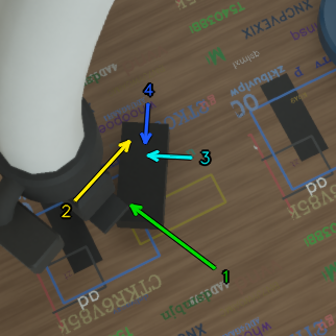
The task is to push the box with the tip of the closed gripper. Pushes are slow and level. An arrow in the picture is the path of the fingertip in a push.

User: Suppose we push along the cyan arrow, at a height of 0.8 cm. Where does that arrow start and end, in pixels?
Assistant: From (190, 157) to (148, 155)

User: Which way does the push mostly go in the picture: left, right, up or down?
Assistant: left

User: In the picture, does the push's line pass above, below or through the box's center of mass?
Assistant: Above it

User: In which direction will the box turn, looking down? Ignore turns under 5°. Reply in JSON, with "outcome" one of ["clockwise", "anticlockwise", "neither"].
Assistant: {"outcome": "anticlockwise"}
